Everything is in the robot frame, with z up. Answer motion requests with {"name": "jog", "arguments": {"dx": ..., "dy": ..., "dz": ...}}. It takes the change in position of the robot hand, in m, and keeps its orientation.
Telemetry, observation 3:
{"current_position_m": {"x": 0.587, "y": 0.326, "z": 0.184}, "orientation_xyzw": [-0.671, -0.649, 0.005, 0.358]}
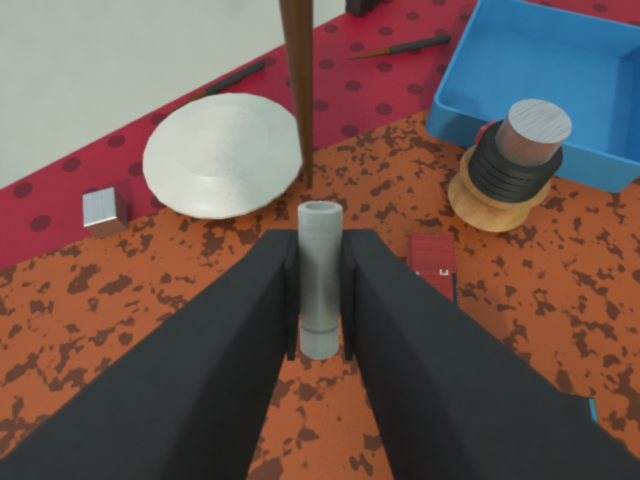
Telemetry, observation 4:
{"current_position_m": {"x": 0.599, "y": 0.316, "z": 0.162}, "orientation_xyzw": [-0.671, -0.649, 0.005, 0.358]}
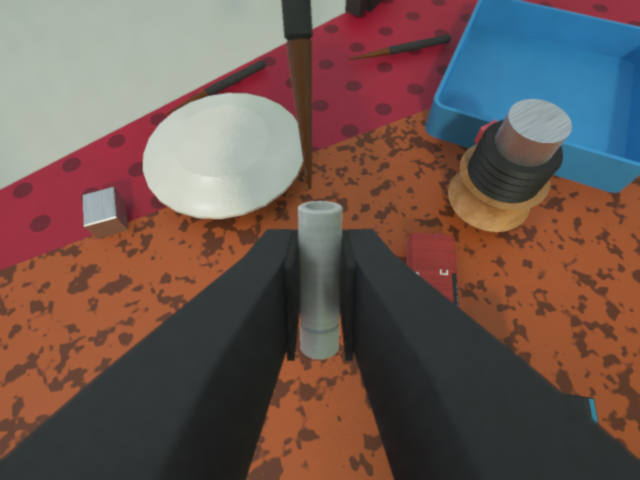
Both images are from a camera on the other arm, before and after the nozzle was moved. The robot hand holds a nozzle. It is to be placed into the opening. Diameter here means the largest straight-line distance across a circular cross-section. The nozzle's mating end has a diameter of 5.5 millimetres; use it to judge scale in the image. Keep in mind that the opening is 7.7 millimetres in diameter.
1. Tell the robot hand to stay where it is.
{"name": "jog", "arguments": {"dx": 0.000, "dy": 0.000, "dz": 0.000}}
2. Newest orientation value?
[-0.671, -0.649, 0.005, 0.358]
